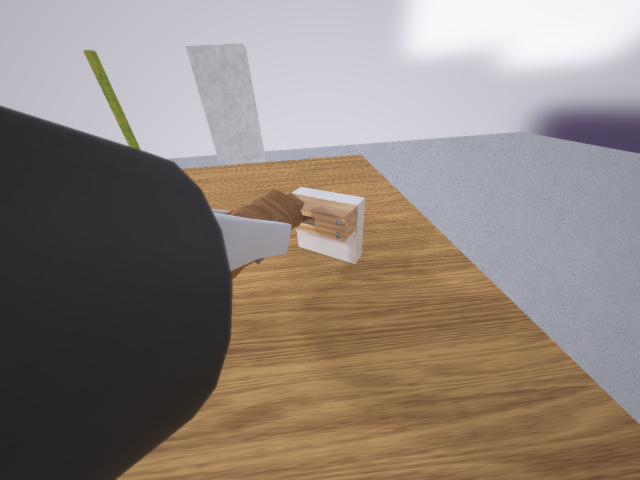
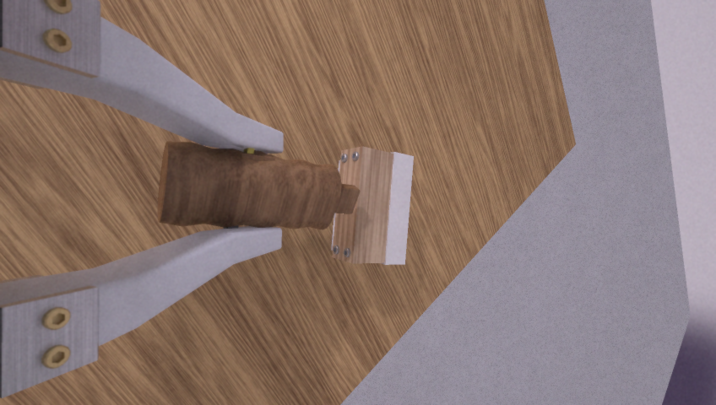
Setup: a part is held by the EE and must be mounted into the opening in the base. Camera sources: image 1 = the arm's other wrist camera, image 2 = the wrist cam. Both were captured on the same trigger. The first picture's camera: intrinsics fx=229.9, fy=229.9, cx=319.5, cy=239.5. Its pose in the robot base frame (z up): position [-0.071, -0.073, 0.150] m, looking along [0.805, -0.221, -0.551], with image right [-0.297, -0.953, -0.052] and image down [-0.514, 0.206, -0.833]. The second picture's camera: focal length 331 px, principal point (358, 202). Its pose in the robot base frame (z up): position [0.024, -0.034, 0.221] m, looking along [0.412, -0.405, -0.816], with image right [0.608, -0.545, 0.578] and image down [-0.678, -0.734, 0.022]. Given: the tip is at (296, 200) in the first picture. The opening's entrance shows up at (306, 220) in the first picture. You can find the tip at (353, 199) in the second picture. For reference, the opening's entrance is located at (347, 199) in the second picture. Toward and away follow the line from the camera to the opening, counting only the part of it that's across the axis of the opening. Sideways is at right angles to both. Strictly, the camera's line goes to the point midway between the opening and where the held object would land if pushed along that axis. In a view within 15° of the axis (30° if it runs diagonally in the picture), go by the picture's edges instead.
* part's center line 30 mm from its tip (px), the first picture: (272, 216)
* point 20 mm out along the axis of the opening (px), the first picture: (293, 231)
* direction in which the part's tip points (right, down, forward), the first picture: [0.49, -0.50, 0.72]
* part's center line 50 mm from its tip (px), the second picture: (260, 191)
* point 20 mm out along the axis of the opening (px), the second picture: (318, 196)
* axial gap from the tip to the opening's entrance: 12.0 mm
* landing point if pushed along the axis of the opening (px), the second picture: (371, 201)
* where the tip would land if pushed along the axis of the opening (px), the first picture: (304, 195)
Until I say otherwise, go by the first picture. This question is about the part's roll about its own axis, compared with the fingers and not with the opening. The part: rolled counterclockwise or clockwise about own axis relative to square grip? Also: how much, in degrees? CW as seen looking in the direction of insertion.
clockwise, 26°
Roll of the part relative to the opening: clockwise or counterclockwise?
clockwise
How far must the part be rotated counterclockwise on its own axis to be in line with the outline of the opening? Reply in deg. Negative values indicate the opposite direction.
26
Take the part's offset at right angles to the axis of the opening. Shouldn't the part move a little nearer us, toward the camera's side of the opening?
No
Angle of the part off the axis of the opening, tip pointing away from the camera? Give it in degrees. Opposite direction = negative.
1
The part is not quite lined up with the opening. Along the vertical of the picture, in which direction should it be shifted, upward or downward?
Downward
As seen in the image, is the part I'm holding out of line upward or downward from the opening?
upward
